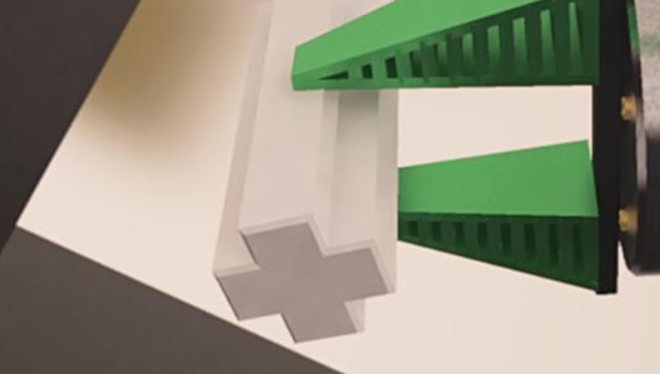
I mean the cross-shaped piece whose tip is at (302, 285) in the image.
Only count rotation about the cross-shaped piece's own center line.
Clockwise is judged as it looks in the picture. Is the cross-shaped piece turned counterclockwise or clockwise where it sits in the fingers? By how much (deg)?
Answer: counterclockwise, 10°
